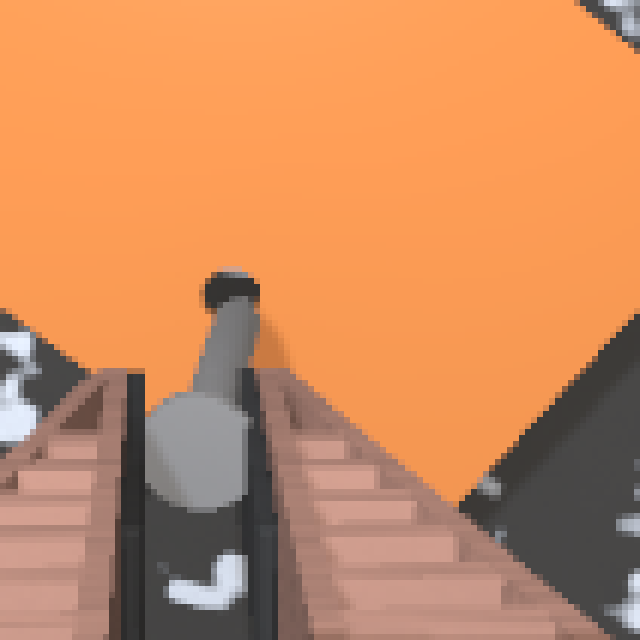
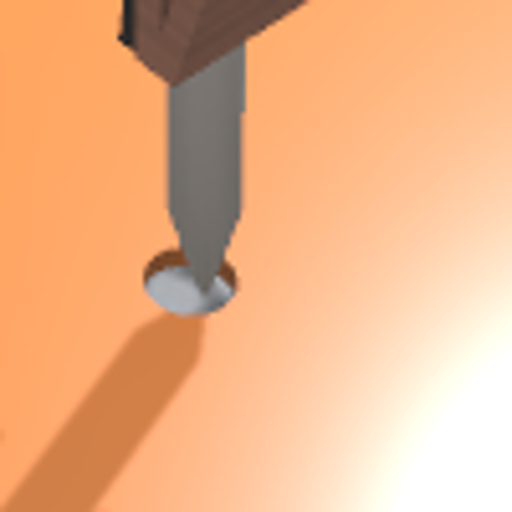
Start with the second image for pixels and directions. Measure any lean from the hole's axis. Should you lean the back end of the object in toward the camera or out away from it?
toward
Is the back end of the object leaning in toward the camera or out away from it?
away
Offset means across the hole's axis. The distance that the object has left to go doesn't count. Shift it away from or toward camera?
Away
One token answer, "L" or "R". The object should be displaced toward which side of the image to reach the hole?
L
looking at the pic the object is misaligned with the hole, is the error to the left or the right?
to the right
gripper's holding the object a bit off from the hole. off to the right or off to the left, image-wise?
to the right
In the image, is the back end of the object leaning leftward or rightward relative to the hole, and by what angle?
Leftward, 4°
